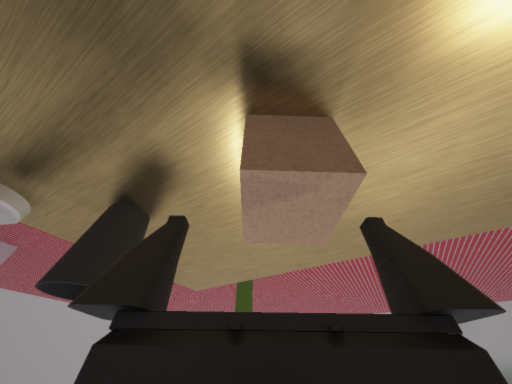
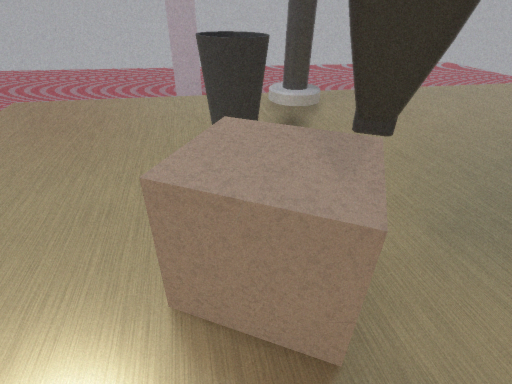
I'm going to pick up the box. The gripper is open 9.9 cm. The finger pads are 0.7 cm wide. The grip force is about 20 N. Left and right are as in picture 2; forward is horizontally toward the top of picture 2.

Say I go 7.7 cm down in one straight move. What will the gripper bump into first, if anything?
The box
